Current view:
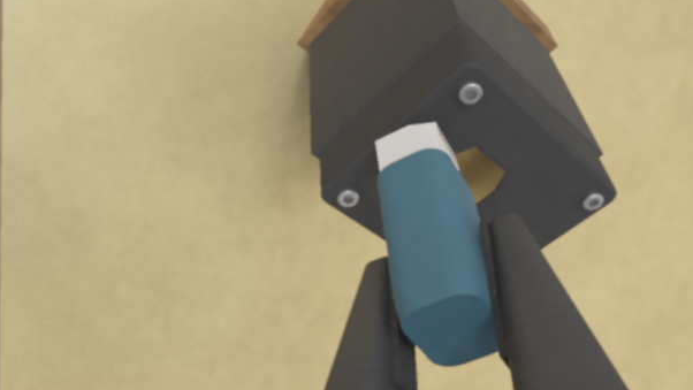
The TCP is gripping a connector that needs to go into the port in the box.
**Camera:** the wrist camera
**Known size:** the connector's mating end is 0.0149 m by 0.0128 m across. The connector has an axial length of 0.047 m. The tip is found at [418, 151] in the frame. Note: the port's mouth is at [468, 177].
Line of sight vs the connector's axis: 41 degrees
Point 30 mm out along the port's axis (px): [495, 273]
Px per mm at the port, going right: 4.4
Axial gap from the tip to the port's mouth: 3.4 mm
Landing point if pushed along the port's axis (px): [416, 141]
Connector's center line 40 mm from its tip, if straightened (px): [447, 291]
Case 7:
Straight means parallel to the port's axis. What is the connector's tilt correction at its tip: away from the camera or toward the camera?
The tip needs 3° away from the camera.
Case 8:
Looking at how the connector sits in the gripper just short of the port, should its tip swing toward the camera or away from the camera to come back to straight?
Its tip should swing 3° away from the camera.
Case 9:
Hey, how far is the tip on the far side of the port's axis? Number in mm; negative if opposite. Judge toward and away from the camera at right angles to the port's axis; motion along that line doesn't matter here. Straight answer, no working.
-13.5
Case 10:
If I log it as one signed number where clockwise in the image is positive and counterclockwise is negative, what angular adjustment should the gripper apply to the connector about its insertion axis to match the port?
-18°
